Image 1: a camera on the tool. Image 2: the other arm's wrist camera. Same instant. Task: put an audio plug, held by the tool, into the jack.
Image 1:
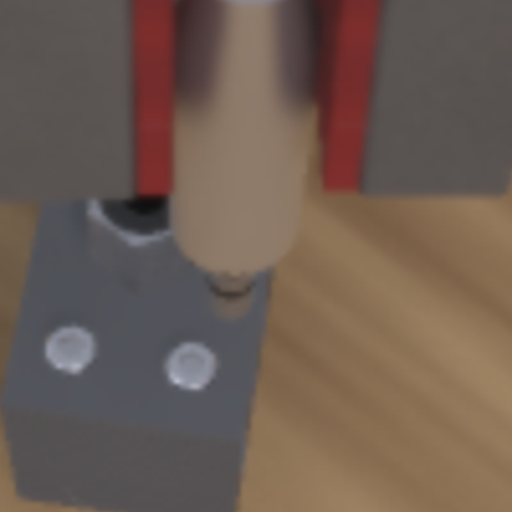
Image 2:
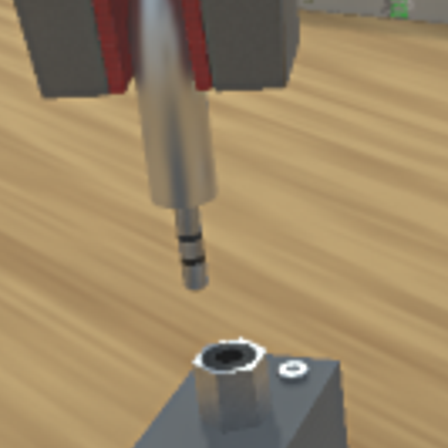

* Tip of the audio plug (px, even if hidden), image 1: (229, 301)
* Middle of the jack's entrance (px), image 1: (144, 193)
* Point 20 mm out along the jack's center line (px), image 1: (142, 63)
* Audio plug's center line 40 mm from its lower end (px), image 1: (247, 15)
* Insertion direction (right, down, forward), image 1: [-0.01, 0.39, 0.92]
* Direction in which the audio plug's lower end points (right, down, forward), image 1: [-0.01, 0.39, 0.92]
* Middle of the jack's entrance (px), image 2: (229, 356)
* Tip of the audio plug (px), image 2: (196, 287)
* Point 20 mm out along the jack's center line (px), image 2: (212, 219)
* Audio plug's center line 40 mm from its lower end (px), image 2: (160, 10)
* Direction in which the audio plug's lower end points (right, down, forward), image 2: [0.12, 0.90, 0.41]
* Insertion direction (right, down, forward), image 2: [0.12, 0.90, 0.41]
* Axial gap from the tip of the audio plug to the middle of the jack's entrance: 4 mm
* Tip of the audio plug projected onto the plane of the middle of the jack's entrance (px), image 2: (200, 314)
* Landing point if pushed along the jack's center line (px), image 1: (227, 325)

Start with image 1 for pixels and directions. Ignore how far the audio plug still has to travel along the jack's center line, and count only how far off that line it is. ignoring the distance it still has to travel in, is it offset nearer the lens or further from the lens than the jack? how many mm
nearer the lens, 12 mm

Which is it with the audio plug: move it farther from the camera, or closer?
Move it farther from the camera, 12 mm.

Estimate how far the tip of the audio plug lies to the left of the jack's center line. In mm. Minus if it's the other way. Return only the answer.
-7

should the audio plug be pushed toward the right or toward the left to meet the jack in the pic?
toward the left

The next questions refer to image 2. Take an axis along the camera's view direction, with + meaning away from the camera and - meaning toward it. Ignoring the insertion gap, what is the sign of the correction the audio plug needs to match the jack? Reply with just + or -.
-
